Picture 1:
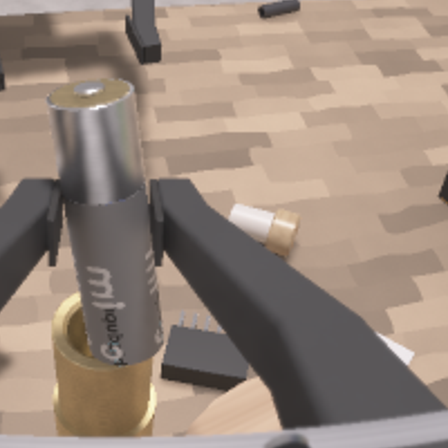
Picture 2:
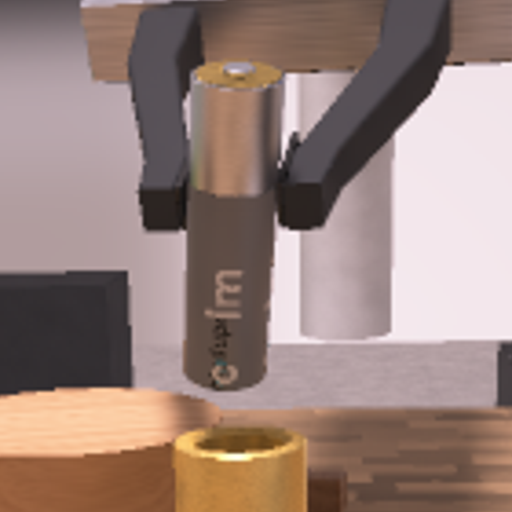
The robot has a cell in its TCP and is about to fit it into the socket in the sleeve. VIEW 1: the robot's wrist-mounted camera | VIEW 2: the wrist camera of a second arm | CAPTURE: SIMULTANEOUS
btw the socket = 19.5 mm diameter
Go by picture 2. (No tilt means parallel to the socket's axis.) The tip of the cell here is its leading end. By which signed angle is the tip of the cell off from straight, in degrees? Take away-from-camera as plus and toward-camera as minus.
+18°

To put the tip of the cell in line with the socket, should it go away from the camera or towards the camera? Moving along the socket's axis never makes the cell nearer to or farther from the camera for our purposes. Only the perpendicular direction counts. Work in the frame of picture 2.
Towards

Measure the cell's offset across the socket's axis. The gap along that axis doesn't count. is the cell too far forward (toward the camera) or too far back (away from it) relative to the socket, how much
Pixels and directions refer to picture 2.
too far back, 14.2 mm

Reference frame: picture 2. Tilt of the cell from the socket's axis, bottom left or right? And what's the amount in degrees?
4° left

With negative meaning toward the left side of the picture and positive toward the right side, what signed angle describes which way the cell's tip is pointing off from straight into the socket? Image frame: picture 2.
-4°
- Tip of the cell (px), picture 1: (126, 342)
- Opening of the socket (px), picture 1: (103, 326)
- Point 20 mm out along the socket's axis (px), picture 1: (102, 280)
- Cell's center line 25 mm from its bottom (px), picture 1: (113, 258)
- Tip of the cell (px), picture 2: (224, 371)
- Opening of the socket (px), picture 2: (239, 439)
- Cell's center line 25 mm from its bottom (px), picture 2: (229, 266)
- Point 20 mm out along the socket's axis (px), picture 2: (237, 346)
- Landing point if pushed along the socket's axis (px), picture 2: (225, 425)
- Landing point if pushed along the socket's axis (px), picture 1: (125, 367)

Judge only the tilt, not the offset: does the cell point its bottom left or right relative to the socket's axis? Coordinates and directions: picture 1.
Right
